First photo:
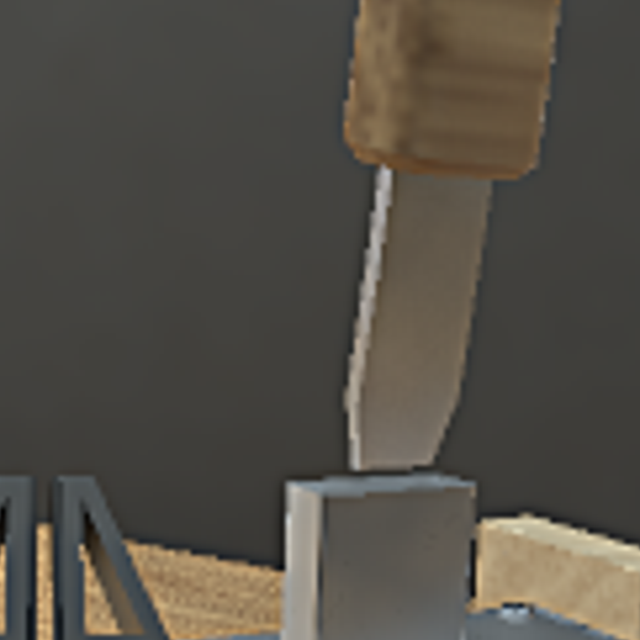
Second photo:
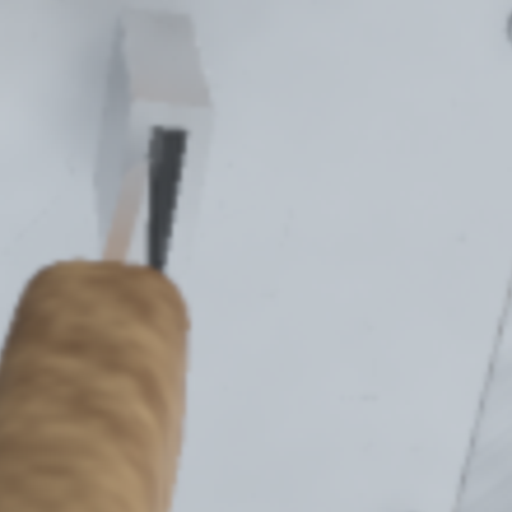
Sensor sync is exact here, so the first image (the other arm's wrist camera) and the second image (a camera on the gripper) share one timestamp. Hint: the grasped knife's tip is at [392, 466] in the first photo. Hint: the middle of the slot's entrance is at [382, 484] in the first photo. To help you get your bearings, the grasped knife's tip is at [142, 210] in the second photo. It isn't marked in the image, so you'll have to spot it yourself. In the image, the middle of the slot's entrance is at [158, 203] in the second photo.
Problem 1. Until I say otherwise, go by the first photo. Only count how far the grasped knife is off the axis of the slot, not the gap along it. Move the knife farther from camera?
Yes
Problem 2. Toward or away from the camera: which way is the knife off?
Toward the camera
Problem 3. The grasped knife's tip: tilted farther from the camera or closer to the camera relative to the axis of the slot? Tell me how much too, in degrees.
6 degrees farther
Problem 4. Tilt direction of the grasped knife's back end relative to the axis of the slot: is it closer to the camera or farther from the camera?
closer
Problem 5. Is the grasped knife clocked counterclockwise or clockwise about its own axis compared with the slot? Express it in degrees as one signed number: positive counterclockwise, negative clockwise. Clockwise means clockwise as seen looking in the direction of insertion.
+6
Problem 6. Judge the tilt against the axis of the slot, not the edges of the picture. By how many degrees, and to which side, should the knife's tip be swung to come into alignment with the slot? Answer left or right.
6 degrees, right
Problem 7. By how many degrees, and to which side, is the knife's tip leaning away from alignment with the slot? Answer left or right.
6 degrees, left
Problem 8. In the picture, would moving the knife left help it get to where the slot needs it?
Yes
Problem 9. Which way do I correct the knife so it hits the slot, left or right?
left
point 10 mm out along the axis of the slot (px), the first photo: [387, 397]
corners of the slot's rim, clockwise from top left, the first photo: [314, 484], [431, 477], [449, 483], [330, 490]
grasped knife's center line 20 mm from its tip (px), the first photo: [419, 294]
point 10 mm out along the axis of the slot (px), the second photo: [164, 241]
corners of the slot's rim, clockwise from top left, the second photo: [152, 125], [188, 129], [164, 278], [129, 274]
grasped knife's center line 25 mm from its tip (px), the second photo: [115, 319]
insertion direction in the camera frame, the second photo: [0.00, -0.50, 0.86]
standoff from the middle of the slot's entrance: 2.3 mm
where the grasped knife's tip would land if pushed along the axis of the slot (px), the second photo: [141, 201]
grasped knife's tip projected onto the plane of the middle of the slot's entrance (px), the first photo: [391, 486]
